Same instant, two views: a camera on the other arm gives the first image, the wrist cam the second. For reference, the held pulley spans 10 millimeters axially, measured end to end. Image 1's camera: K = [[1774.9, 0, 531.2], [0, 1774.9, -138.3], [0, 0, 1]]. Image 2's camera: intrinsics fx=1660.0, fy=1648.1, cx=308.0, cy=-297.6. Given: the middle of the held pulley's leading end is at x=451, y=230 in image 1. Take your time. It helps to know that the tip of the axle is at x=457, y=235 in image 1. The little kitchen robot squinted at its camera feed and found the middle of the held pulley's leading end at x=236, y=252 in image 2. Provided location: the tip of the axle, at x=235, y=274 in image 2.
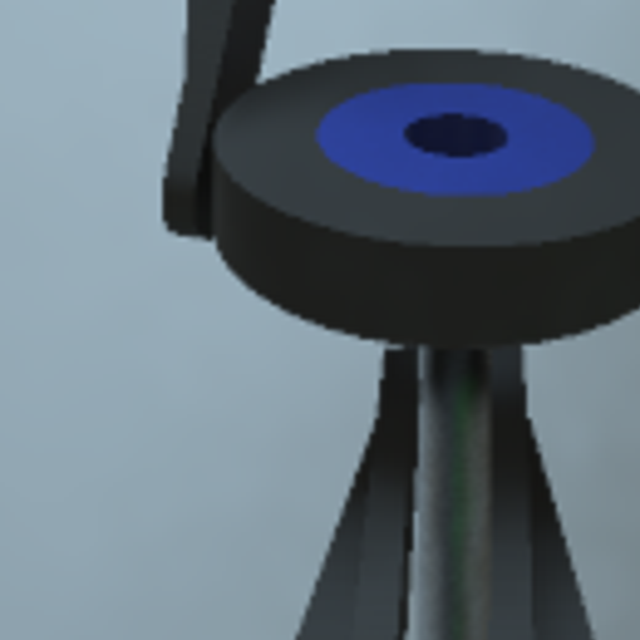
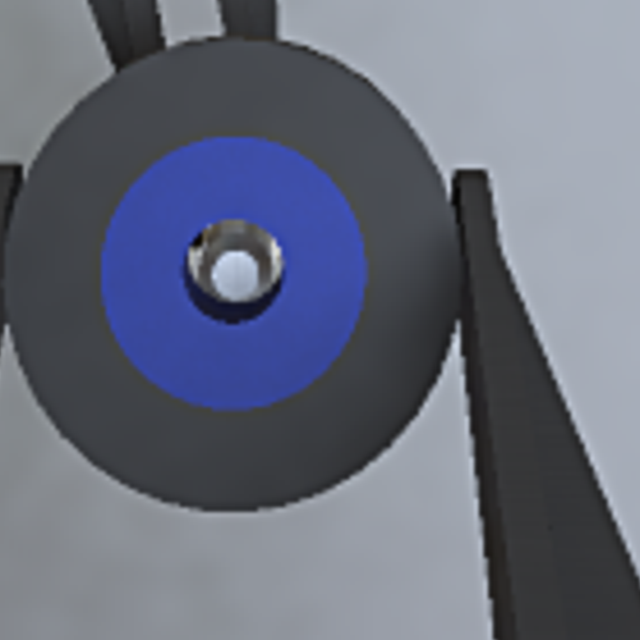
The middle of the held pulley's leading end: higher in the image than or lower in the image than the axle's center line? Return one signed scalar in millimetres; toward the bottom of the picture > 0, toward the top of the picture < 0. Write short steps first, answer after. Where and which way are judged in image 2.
Leading end at x=236, y=252, axle at x=235, y=274
Gap along the axis ≈ 1.8 mm
Pushed straight on, it lands at x=236, y=251
Its miss has a component of 23.7 px toward the top of the picture
Scale that way ≈ 10.17 px/mm
Offset = 23.7 / 10.17 = 2.3 mm
Final answer: -2.3
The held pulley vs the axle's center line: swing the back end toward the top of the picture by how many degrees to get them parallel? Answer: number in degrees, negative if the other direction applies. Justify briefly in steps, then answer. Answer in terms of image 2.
Leading end at x=236, y=252
10 mm back along its center line: x=233, y=271
If it were straight, that would be at x=234, y=263
The difference has a component of 8.8 px toward the bottom of the picture
At about 10.9 px/mm, that's 8.8 / 10.9 = 0.8 mm
Its back end leans asin(0.8 / 10) = 5° that way, so its leading end points toward the top of the picture
Final answer: 5
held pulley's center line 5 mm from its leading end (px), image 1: x=454, y=181
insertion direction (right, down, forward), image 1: [-0.02, 0.94, 0.33]
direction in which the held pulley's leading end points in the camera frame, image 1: [-0.05, 0.97, 0.26]
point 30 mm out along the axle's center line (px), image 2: x=231, y=314
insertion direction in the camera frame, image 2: [-0.03, 0.23, 0.97]
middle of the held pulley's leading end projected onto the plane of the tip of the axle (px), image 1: x=451, y=247
